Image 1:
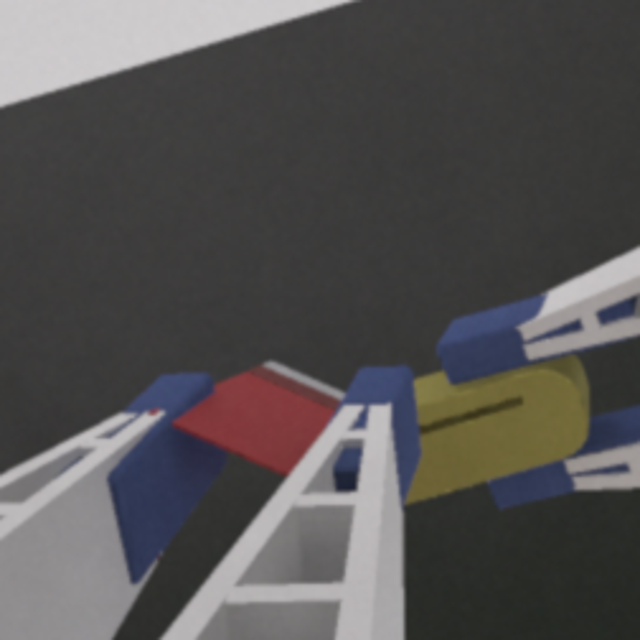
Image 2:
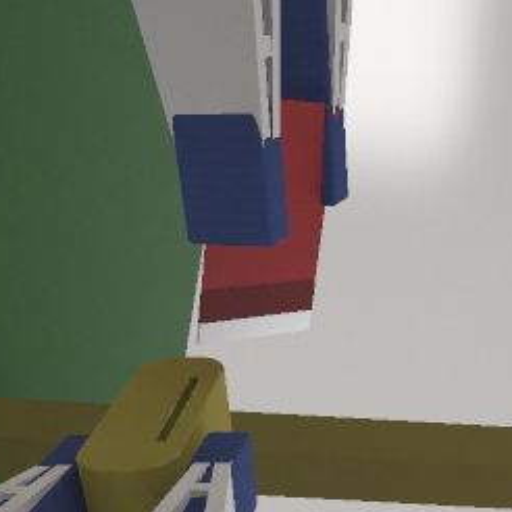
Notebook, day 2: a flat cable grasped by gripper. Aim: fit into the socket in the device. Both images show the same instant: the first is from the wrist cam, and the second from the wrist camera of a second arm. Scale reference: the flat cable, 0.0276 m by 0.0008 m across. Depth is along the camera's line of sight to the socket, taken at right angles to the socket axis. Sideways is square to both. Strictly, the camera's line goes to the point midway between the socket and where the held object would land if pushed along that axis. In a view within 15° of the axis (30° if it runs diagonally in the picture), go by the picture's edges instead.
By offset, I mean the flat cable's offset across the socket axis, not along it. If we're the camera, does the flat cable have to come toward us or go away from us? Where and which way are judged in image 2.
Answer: toward us
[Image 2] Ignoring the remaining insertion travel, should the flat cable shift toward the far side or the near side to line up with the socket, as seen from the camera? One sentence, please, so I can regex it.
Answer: It should shift toward the near side.
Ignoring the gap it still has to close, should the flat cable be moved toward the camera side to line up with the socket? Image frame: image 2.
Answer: Yes
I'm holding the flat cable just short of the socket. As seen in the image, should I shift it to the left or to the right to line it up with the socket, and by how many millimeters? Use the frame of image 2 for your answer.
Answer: To the left, 15.5 mm
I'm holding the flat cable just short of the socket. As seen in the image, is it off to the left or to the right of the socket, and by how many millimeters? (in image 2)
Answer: To the right, 15.5 mm
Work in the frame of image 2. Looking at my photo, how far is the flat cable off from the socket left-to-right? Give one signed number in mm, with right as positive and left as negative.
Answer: +15.5 mm
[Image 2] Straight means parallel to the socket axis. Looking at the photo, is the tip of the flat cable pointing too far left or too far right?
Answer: It's pointing too far left.
